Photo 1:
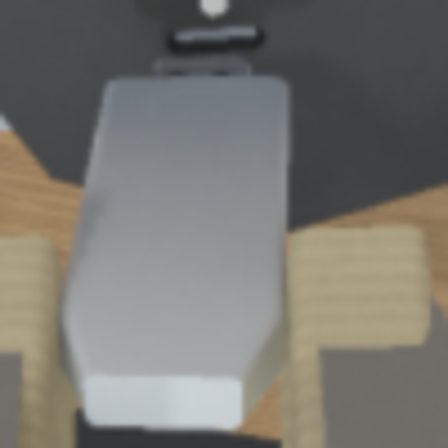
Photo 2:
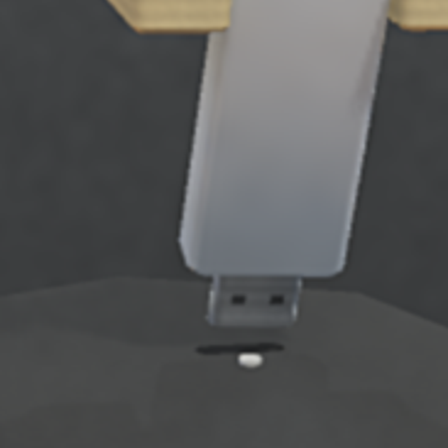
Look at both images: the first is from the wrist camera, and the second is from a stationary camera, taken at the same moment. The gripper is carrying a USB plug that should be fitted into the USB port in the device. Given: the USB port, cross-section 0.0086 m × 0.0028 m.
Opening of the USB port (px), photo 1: (215, 41)
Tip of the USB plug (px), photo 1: (201, 69)
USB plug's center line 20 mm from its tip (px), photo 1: (186, 194)
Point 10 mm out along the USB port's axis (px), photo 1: (215, 127)
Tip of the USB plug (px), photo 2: (250, 321)
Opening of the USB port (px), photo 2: (239, 348)
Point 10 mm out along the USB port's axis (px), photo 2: (242, 245)
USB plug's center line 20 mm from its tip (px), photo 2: (280, 137)
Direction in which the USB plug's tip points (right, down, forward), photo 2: [-0.16, 0.86, 0.48]
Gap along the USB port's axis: 2.3 mm
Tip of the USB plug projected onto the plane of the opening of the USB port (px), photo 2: (249, 345)
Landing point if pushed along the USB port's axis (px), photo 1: (201, 50)
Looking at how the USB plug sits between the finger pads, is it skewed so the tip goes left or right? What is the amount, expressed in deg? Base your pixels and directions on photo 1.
3° right
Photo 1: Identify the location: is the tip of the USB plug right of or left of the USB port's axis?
Left
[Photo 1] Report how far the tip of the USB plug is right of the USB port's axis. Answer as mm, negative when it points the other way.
-1.2
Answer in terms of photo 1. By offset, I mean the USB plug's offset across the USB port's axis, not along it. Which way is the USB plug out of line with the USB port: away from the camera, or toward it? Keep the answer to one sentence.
It is out of line away from the camera.
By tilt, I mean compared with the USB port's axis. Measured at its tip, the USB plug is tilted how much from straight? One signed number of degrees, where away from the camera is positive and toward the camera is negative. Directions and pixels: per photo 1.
+17°
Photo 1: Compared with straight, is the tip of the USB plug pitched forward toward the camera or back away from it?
The tip is pitched back away from the camera.
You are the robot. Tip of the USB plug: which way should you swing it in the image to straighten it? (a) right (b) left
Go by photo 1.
b
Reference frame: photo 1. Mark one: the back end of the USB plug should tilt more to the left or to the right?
right
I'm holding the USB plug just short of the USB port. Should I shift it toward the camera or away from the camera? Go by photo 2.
I should shift it toward the camera.
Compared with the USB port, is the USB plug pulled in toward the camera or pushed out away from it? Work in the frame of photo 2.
Pushed out
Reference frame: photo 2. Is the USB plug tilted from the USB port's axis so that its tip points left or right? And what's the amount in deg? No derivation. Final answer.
6° left
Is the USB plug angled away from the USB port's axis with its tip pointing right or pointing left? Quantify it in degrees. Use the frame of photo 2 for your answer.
6° left
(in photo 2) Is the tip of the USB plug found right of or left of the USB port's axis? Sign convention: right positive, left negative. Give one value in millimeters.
0.9
